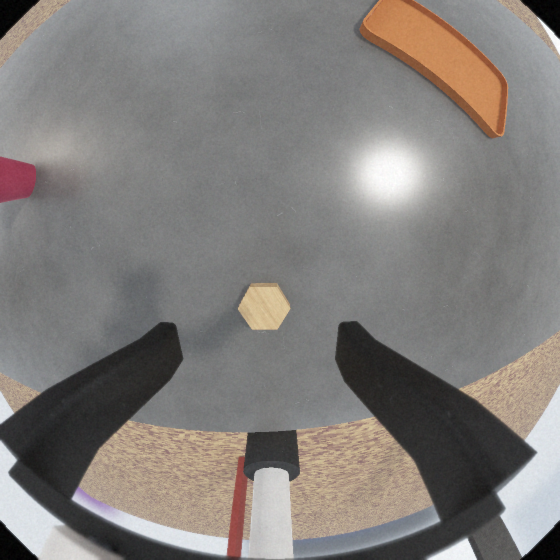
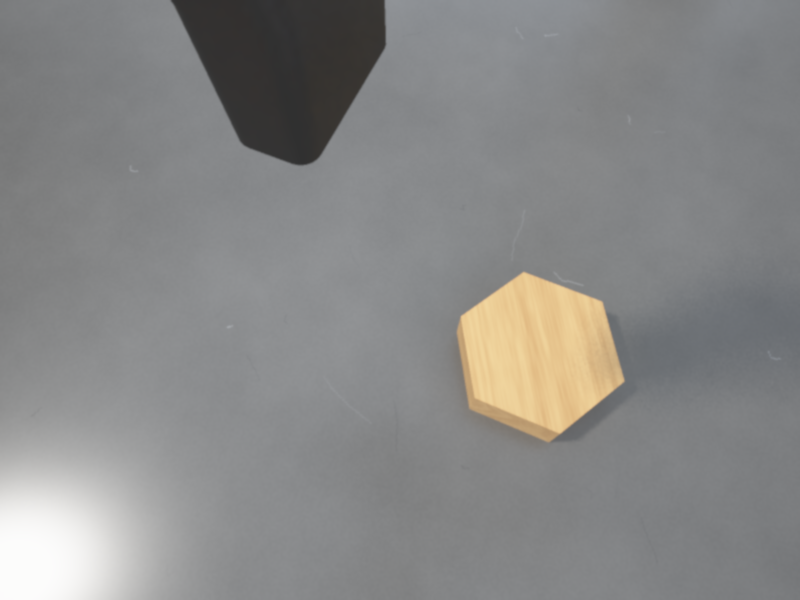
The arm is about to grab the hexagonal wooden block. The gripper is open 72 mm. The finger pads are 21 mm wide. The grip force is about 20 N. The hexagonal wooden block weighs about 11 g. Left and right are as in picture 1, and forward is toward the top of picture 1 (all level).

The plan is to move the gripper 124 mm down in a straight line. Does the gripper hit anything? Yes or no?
Yes
